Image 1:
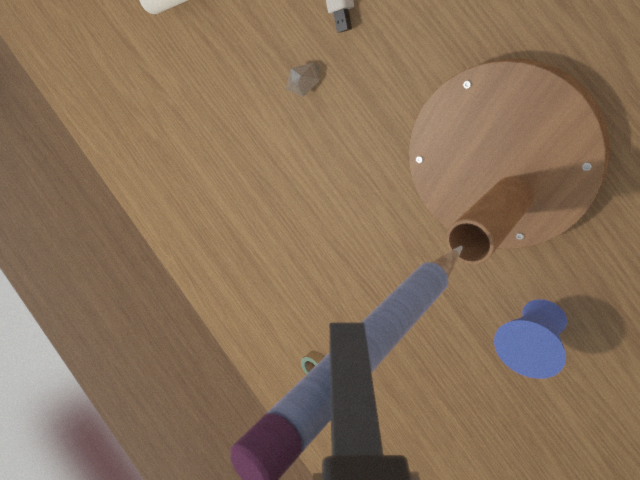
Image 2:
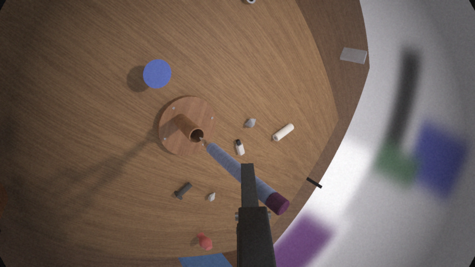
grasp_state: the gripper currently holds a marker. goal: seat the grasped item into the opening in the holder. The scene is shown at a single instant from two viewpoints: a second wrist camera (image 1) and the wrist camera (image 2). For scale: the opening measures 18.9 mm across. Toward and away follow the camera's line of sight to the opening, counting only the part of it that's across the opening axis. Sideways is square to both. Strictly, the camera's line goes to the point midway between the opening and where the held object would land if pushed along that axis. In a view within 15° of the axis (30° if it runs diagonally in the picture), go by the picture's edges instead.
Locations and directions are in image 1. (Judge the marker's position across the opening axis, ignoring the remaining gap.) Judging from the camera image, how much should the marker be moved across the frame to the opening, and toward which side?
1 mm toward the right
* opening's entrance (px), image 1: (468, 242)
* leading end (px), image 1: (461, 247)
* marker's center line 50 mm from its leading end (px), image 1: (410, 300)
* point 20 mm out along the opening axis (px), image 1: (451, 260)
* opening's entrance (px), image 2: (197, 136)
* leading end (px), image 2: (199, 137)
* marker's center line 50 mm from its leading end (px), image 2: (220, 156)
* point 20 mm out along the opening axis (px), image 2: (203, 142)
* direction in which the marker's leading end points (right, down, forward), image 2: [-0.59, -0.36, 0.72]
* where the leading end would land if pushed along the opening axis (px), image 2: (197, 135)
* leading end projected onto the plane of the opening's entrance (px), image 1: (466, 241)
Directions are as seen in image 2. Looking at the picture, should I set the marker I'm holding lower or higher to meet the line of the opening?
lower
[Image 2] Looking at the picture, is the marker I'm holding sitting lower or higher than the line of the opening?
higher
